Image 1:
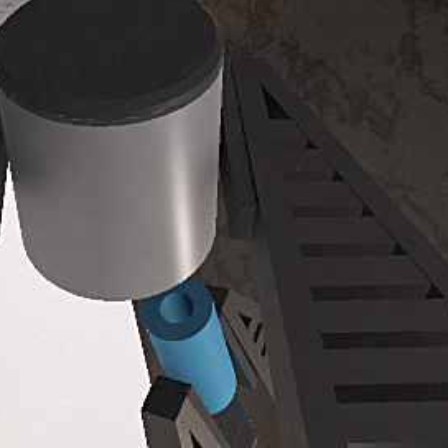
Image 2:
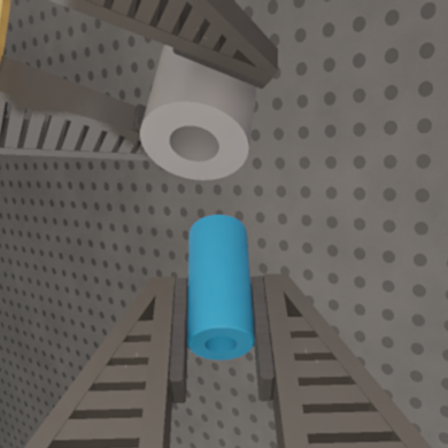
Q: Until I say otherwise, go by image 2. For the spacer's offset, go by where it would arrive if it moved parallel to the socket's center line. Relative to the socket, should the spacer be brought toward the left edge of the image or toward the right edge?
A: It should be brought toward the left edge.
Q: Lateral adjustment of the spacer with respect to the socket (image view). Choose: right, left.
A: Left
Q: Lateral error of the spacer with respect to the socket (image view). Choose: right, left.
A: Right
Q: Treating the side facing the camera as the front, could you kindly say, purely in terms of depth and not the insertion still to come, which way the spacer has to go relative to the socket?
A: Toward the back
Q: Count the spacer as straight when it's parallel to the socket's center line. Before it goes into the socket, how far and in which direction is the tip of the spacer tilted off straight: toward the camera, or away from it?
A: 10° away from the camera
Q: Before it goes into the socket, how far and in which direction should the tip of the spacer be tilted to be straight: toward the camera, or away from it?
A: 10° toward the camera
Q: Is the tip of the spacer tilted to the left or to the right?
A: The tip is tilted to the left.
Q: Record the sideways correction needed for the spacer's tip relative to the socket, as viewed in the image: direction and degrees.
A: Right, 7°
